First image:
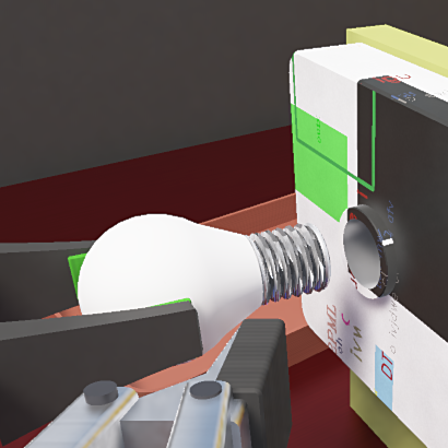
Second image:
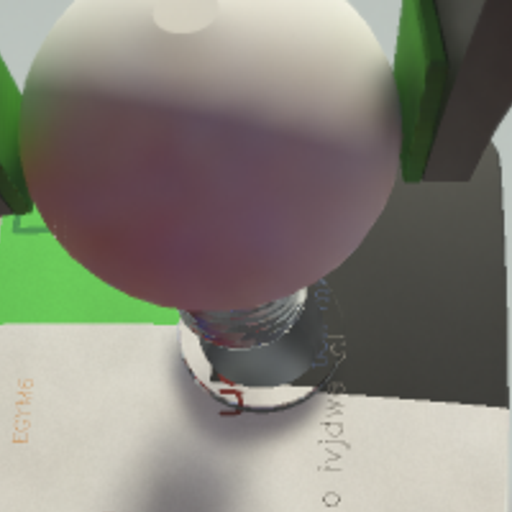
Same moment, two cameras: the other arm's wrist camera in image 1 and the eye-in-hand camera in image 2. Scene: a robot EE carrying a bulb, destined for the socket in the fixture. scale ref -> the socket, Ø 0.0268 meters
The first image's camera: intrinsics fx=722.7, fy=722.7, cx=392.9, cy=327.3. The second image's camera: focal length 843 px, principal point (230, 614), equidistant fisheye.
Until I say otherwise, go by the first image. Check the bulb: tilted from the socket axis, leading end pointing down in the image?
yes

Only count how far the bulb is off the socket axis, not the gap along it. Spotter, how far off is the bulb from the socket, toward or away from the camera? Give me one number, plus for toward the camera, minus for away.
-2 mm

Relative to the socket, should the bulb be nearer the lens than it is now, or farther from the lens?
Nearer

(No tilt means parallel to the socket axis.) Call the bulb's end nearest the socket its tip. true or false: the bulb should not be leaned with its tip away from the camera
false

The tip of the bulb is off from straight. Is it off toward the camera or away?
toward
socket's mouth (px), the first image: (361, 254)
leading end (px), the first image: (316, 256)
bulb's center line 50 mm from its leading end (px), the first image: (180, 286)
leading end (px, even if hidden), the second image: (241, 291)
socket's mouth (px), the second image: (261, 328)
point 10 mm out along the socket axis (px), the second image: (261, 312)
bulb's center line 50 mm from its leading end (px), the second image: (215, 155)
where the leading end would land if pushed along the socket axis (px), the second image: (242, 319)
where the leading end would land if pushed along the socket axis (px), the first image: (355, 245)

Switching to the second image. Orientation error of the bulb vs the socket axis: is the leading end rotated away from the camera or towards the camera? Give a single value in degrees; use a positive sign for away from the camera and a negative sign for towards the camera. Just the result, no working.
-1

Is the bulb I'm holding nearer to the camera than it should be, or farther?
It's farther than it should be.

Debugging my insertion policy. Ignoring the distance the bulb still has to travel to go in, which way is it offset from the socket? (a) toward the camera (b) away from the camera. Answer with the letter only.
b

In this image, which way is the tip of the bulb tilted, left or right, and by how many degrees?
Right, 3 degrees

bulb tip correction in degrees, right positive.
-3
